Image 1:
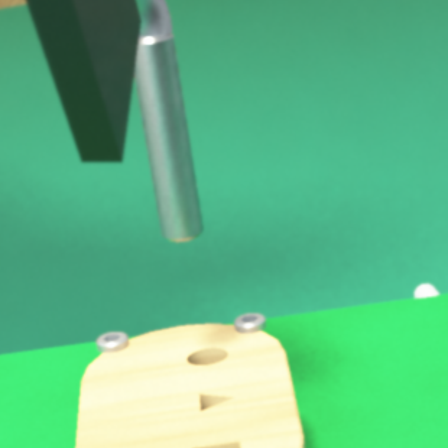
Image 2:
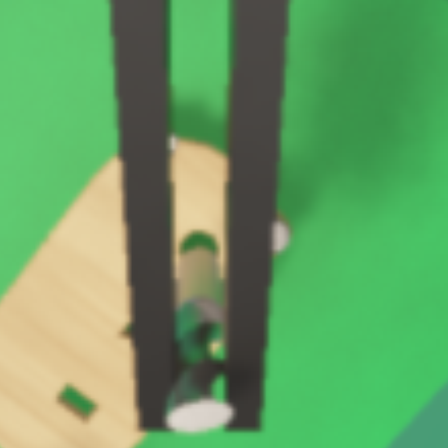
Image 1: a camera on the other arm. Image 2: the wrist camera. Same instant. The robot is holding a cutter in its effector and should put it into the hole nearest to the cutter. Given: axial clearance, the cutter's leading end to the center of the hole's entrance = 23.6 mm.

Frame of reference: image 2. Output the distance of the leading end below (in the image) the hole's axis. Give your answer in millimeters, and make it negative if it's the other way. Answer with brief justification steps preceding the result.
Leading end at (199, 270), hole at (199, 250)
Gap along the axis ≈ 23.6 mm
Pushed straight in, it lands at (198, 242)
Its miss has a component of 8.2 px toward the top of the picture
Scale that way ≈ 5.49 px/mm
Offset = 8.2 / 5.49 = 1.5 mm
=> -1.5
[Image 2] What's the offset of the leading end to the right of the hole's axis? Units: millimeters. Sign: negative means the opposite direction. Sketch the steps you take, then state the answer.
Leading end at (199, 270), hole at (199, 250)
Gap along the axis ≈ 23.6 mm
Pushed straight in, it lands at (198, 242)
Its miss has a component of 0.3 px left
Scale that way ≈ 5.45 px/mm
Offset = 0.3 / 5.45 = 0.1 mm
=> -0.1
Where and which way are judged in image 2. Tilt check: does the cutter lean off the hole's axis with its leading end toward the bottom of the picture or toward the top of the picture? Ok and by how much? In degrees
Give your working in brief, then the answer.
Leading end at (199, 270)
50 mm back along its center line: (199, 347)
If it were straight, that would be at (202, 349)
The difference has a component of 1.1 px toward the top of the picture
At about 7.19 px/mm, that's 1.1 / 7.19 = 0.2 mm
Its rear end leans asin(0.2 / 50) = 0° that way
=> 0 deg
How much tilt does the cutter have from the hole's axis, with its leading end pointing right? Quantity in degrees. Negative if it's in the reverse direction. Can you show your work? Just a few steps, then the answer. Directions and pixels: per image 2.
Leading end at (199, 270)
50 mm back along its center line: (199, 347)
If it were straight, that would be at (202, 349)
The difference has a component of 2.6 px left
At about 7.39 px/mm, that's 2.6 / 7.39 = 0.4 mm
Its rear end leans asin(0.4 / 50) = 0° that way
=> 0
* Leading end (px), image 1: (183, 235)
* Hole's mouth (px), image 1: (207, 356)
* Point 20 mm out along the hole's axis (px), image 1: (191, 255)
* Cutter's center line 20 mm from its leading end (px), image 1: (165, 127)
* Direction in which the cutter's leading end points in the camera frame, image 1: [0.08, 0.90, 0.43]
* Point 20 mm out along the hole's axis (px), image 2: (199, 274)
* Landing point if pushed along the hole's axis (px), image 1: (201, 354)
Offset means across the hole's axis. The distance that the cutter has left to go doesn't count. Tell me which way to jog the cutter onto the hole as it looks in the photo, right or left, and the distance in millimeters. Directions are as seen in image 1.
Right, 1.0 millimeters
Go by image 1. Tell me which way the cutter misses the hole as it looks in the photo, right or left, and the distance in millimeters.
Left, 1.0 millimeters
